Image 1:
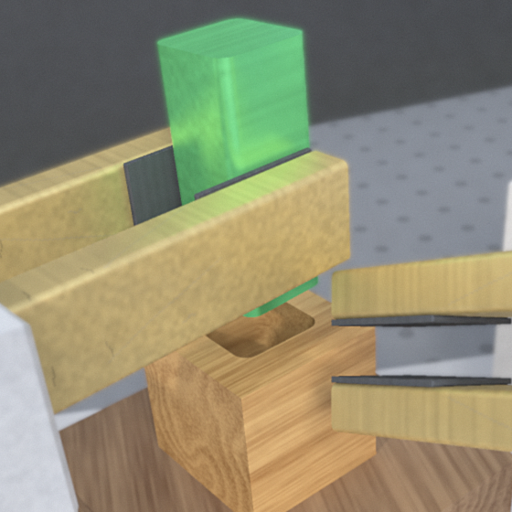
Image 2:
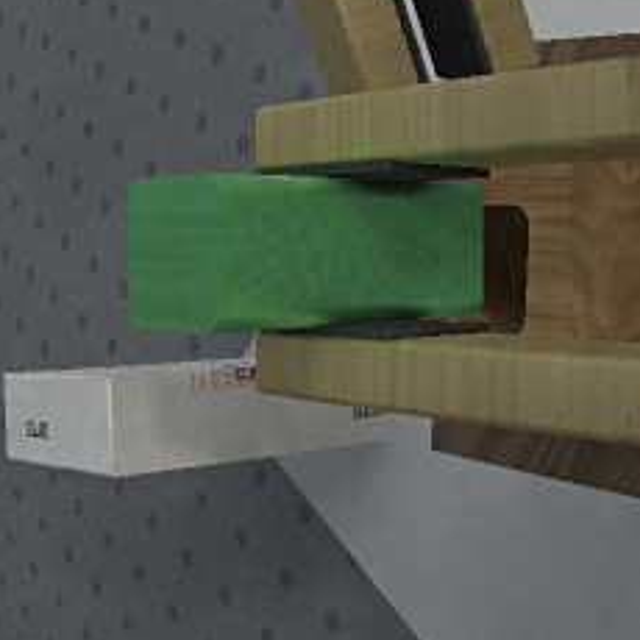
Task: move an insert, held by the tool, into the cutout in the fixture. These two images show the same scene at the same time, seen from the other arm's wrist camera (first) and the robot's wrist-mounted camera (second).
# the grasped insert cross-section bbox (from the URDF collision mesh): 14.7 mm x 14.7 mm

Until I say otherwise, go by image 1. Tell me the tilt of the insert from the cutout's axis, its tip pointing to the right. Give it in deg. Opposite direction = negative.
1
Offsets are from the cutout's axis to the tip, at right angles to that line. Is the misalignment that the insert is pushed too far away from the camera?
No
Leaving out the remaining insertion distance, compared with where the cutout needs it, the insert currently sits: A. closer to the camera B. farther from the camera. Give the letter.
A
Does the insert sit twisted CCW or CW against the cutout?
It sits twisted 3° CCW.
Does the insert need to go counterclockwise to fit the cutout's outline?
No
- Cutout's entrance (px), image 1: (253, 322)
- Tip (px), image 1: (256, 284)
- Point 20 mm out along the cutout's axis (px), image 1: (242, 207)
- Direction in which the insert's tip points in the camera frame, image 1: [0.08, 0.83, 0.56]
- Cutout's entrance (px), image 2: (476, 268)
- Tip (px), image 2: (434, 248)
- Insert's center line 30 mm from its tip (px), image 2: (228, 252)
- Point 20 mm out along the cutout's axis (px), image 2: (356, 270)
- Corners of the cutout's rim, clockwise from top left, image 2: (431, 202), (530, 205), (523, 340), (426, 326)
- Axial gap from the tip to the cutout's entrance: 8.1 mm
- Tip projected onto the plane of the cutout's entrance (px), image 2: (479, 248)
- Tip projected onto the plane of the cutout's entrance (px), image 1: (260, 329)
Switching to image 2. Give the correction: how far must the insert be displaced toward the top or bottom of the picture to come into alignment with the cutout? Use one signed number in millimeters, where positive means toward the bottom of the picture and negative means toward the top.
+2.4 mm
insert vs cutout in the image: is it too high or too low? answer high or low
high
